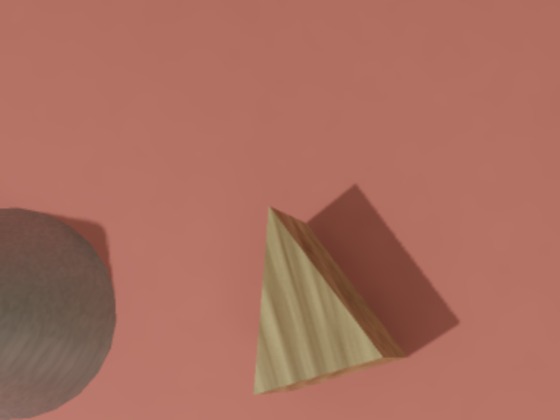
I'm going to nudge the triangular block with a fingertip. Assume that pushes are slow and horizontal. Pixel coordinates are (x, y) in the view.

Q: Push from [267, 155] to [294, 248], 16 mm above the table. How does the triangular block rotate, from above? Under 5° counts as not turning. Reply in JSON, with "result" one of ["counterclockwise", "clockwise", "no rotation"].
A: {"result": "no rotation"}
